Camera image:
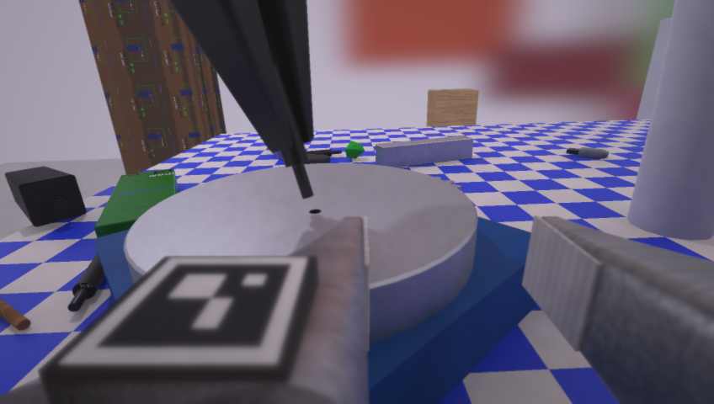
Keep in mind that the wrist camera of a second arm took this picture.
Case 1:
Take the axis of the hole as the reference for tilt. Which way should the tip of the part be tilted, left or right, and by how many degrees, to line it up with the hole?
Left, 13 degrees

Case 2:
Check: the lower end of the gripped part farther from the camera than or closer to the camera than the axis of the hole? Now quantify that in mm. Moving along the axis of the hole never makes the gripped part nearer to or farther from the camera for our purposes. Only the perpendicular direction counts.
0.9 mm closer

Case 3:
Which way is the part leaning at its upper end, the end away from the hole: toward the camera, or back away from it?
Back away from it
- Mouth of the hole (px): (315, 211)
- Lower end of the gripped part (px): (308, 196)
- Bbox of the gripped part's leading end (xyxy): [302, 194, 313, 199]
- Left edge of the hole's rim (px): (308, 212)
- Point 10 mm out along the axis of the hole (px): (313, 185)
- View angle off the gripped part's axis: 81 degrees
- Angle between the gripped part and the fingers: 0 degrees
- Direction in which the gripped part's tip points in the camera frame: [0.28, 0.94, 0.21]
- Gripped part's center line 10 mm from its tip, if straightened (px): (306, 170)
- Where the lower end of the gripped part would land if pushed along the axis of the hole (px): (309, 212)
